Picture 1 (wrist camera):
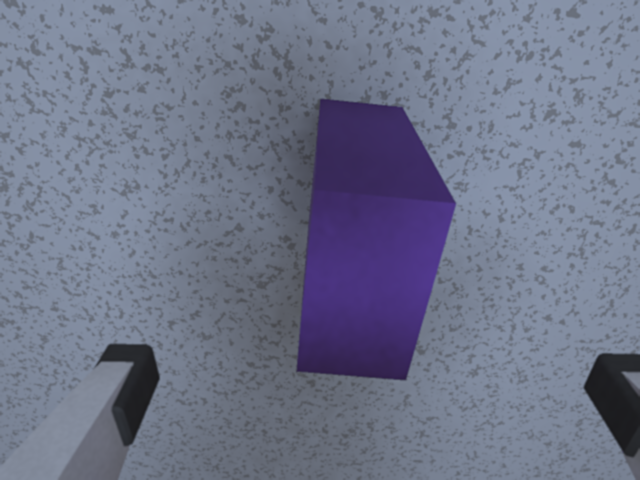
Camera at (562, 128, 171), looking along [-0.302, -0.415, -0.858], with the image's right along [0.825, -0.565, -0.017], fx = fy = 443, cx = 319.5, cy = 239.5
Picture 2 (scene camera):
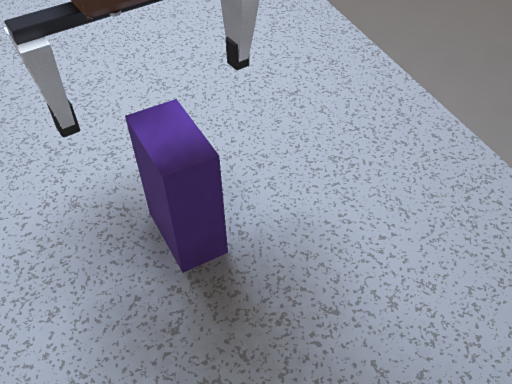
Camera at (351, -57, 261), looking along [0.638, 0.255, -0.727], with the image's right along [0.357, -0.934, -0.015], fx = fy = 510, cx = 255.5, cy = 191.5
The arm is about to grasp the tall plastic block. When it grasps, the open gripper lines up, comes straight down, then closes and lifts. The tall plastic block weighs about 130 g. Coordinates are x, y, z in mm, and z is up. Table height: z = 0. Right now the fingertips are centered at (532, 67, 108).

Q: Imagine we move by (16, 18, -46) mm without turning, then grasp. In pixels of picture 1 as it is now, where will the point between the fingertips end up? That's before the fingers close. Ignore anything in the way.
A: (373, 166)

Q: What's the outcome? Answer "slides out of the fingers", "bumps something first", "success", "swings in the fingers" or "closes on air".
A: success
